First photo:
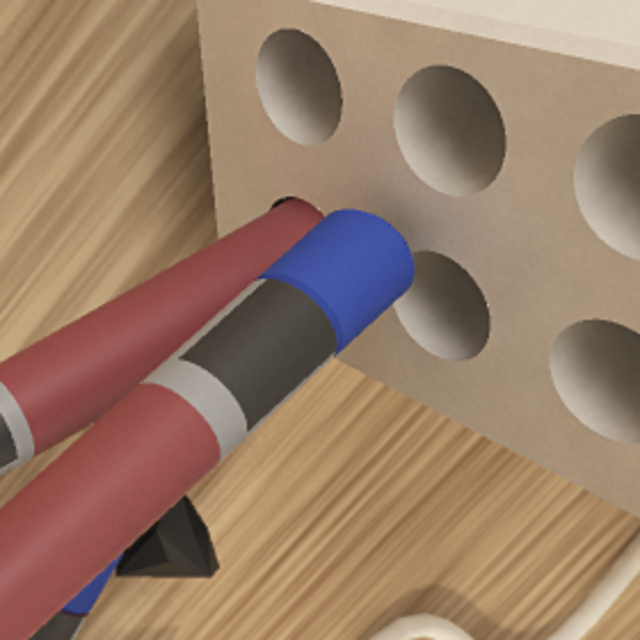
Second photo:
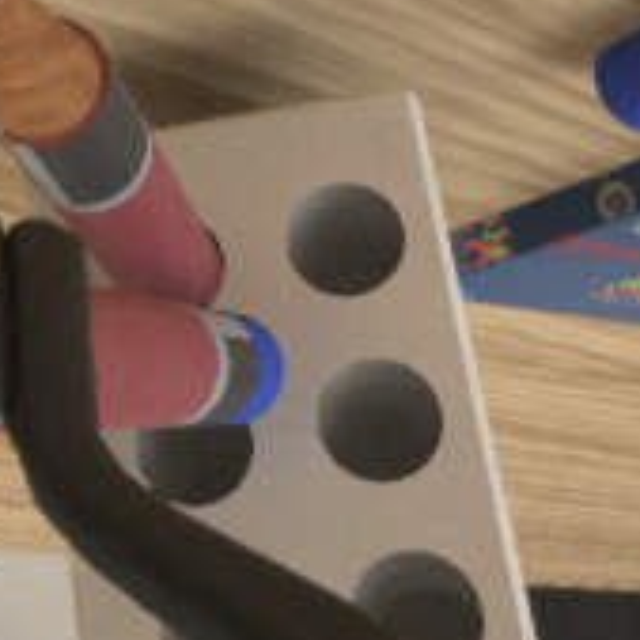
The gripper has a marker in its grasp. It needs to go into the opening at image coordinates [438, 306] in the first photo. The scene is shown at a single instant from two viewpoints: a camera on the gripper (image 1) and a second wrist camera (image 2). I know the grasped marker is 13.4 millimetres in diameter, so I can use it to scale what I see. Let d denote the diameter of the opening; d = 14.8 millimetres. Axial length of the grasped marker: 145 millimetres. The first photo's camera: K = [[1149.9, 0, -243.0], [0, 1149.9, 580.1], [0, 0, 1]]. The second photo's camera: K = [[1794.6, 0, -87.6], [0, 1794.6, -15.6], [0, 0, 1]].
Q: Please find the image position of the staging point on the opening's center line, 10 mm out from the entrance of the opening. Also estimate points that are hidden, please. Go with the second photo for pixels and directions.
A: (179, 430)
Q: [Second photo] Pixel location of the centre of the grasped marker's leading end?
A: (231, 368)
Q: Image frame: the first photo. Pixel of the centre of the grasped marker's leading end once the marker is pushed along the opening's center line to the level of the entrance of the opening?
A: (387, 239)
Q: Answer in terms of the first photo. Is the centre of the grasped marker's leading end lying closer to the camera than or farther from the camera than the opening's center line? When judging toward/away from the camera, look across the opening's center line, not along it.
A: Farther
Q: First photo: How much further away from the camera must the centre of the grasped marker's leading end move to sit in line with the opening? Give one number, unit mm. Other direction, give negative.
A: -1.5
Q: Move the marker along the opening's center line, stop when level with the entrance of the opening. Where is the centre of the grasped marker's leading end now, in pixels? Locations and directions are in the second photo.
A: (234, 372)
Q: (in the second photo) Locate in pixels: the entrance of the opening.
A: (193, 445)
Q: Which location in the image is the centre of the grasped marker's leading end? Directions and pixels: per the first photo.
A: (369, 249)
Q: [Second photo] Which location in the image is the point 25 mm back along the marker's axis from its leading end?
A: (179, 364)
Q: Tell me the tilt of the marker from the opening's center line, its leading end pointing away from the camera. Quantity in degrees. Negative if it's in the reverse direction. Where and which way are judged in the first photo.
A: +2
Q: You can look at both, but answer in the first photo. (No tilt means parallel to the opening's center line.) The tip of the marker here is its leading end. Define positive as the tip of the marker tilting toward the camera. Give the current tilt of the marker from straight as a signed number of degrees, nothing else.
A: -2
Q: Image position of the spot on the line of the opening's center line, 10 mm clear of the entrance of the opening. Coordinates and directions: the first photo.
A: (370, 346)
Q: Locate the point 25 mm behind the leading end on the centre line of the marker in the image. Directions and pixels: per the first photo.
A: (228, 378)
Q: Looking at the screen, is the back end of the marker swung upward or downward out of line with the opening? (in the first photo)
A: downward
